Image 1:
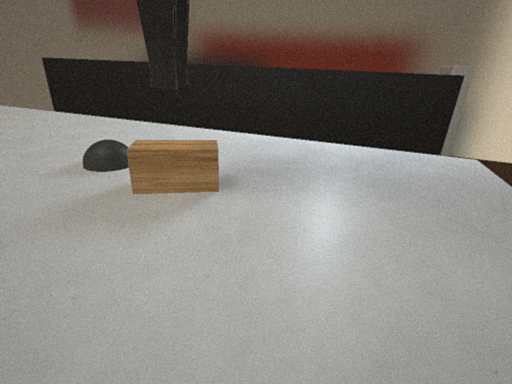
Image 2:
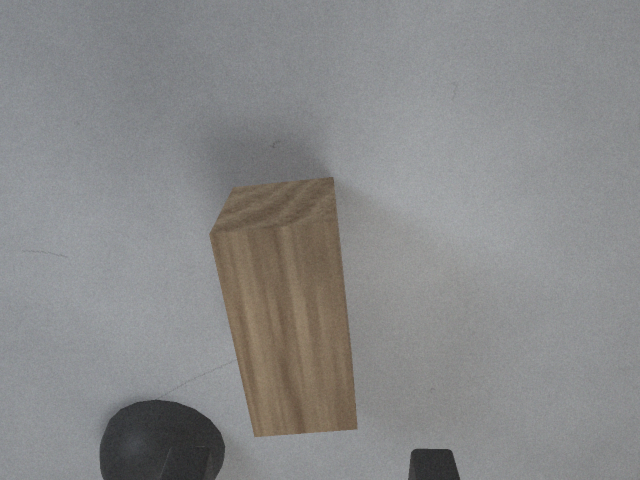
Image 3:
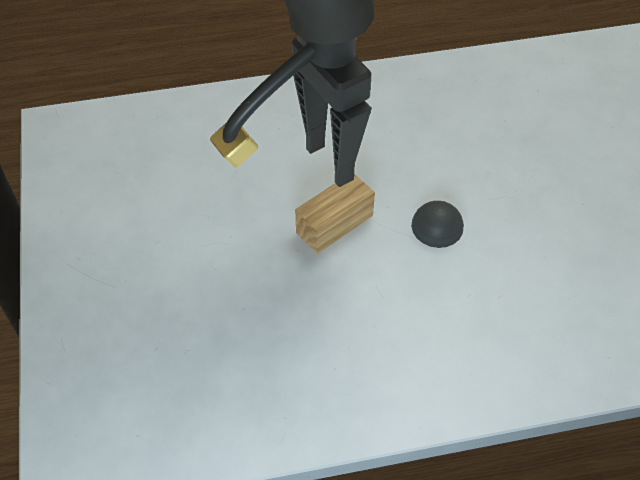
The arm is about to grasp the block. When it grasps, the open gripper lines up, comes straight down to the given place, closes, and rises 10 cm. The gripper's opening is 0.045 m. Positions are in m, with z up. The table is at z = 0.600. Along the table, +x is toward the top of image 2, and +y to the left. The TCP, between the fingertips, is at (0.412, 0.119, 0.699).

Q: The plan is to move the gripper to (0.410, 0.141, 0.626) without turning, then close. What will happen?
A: A finger hits the block on the way in.
